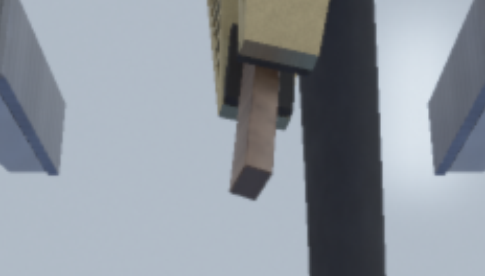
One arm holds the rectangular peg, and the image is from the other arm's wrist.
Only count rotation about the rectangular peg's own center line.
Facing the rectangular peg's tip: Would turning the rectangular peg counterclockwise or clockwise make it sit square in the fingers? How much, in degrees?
counterclockwise, 7 degrees

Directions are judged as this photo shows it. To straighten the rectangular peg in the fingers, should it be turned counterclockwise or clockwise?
counterclockwise
